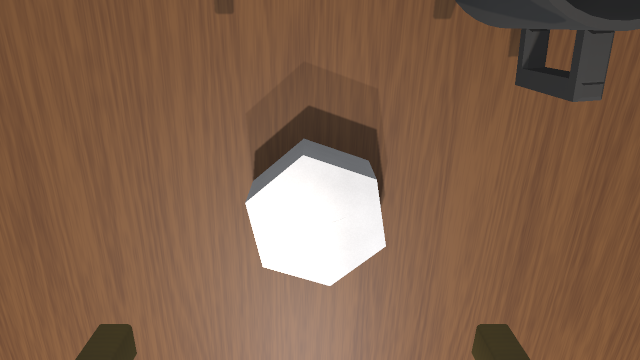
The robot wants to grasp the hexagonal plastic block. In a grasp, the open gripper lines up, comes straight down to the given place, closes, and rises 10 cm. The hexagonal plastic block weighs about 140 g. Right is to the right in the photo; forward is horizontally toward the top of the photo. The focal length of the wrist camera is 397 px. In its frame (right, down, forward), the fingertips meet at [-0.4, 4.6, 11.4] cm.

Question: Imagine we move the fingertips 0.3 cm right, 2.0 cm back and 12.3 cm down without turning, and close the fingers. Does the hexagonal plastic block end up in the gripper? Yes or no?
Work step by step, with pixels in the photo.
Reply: Open fingertips: [231, 212] and [394, 213]
Their height above the table: 2.0 cm
Way in: clear.
The fingers overlap it by 1.2 cm from their tips.
Width at the pads: 7.5 cm
Once gripped, the pads press on it about 10° from head-on.
Weight: about 140 g
Center of mass: [316, 212], 0.1 cm horizontally from the middle of where it's gripped
The pads can hold that.
Answer: Yes
